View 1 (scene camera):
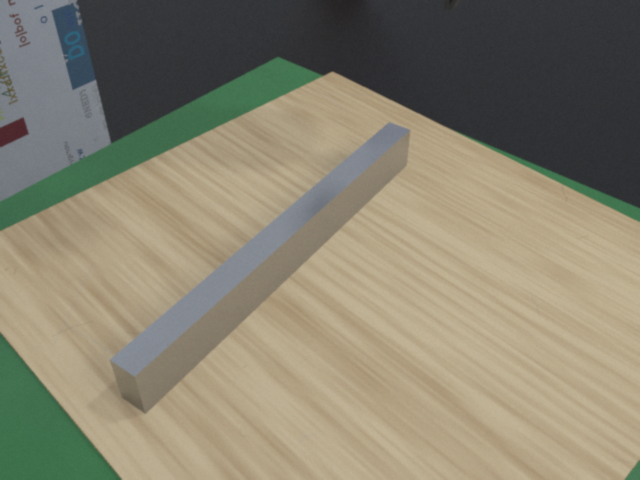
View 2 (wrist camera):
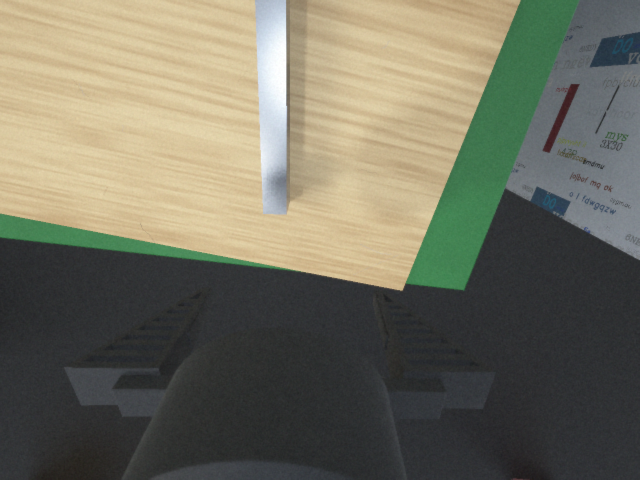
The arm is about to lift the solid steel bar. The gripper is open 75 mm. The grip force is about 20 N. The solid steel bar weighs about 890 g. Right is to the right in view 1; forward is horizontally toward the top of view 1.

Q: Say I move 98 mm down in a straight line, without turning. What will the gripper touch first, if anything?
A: Nothing
